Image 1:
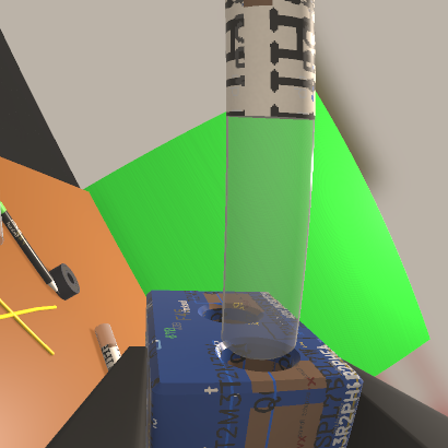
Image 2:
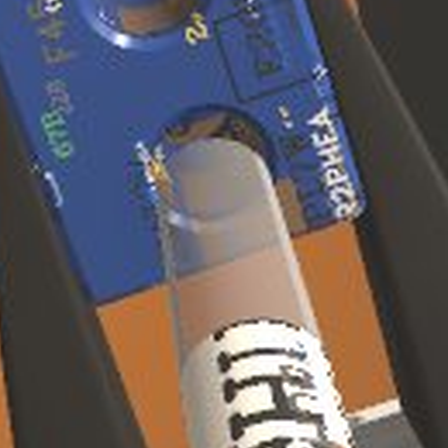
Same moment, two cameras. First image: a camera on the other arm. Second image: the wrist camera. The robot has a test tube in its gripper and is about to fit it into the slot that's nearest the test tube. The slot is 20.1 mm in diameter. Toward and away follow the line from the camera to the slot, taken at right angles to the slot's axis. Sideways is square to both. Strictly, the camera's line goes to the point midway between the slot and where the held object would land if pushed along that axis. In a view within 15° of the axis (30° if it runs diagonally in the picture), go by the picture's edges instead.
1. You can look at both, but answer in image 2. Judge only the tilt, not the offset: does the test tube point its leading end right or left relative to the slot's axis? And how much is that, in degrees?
Right, 4 degrees
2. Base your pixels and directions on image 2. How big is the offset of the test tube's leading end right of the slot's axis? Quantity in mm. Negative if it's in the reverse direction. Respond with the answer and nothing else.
-0.9
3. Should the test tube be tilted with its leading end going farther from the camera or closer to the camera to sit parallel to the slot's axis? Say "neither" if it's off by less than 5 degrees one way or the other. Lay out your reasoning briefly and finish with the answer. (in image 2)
If it were straight, the test tube would be seen about 20° from end-on
It's seen about 28° from end-on
Its tail end leans 28 - 20 = 8° farther from the camera, so its leading end points closer to the camera
=> Farther
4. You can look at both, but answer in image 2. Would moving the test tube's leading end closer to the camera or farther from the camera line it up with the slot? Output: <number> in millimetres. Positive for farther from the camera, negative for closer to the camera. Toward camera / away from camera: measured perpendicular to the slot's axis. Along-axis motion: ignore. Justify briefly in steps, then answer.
Image 2: leading end at (213, 188), slot at (211, 169)
Image 1: leading end at (258, 341), slot at (258, 352)
Let g be the gap along the axis, d the offset away from image 2's camera, and s the offset to the right in image 2
s ≈ -0.9 mm
In image 2 it looks 3.1 mm out along the axis: 0.32 g + 0.95 d + 0.01 s = 3.1
In image 1 it looks 3.0 mm out along the axis: 0.92 g - 0.37 d + 0.14 s = 3.0
Solving: g = 4.2 mm, d = 1.9 mm
=> -1.9
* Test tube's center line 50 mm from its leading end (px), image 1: (270, 142)
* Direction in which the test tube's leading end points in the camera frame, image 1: [0.01, 0.94, 0.33]
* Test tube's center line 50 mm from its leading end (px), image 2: (250, 358)
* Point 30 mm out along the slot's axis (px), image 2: (235, 229)
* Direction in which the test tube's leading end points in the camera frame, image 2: [-0.06, -0.47, 0.88]
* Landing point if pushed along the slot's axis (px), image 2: (210, 181)
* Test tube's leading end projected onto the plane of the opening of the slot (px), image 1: (256, 355)
